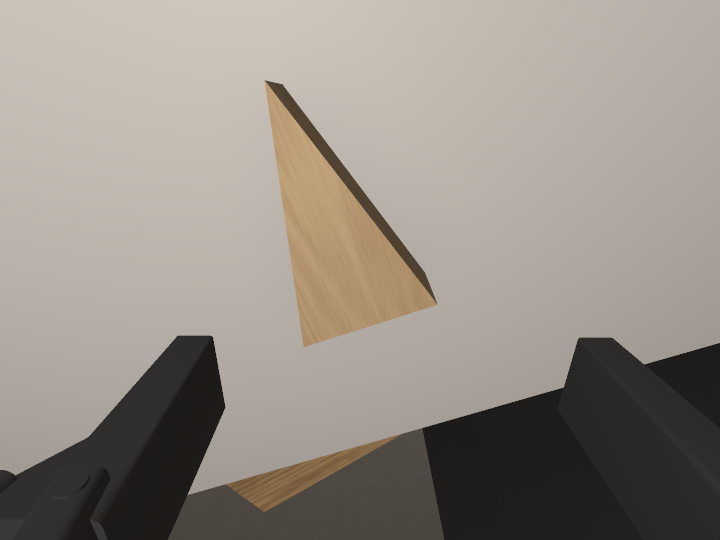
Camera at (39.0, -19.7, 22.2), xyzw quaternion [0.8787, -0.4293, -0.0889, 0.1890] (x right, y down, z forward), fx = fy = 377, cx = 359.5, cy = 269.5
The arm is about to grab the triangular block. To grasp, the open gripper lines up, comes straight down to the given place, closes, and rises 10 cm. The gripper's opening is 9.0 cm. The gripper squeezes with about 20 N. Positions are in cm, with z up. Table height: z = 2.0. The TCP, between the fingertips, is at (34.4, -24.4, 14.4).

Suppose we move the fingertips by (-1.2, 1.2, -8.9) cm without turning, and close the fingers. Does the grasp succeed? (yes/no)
yes

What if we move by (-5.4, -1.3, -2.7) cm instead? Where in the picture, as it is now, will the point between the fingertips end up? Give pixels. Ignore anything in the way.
(322, 434)

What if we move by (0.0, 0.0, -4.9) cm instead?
(382, 288)

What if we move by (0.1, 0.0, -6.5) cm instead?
(381, 270)

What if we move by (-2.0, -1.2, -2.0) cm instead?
(376, 391)

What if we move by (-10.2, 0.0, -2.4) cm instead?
(225, 494)

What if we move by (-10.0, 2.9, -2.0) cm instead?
(156, 471)

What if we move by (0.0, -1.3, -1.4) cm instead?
(424, 365)
